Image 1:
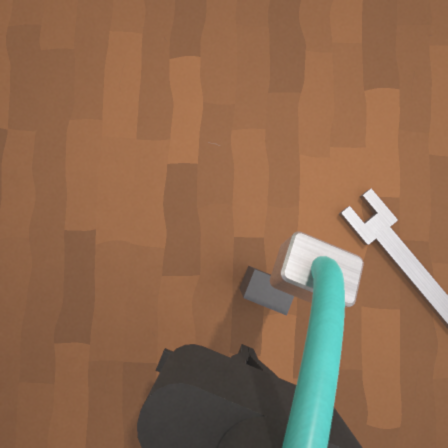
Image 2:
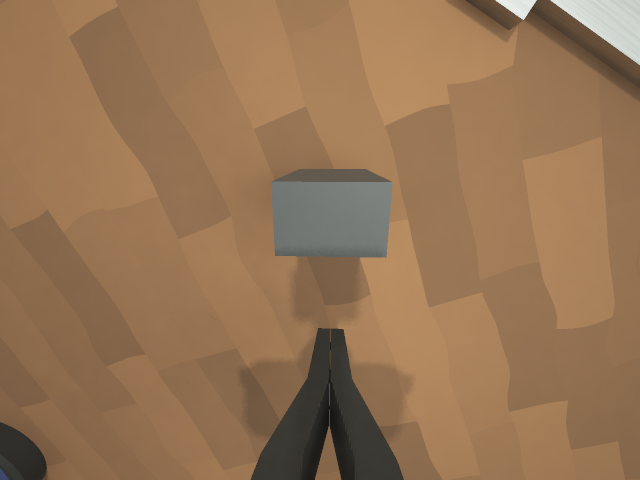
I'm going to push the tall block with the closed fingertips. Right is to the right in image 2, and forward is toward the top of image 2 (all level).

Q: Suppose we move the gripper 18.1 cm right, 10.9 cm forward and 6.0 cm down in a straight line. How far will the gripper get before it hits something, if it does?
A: About 19.1 cm
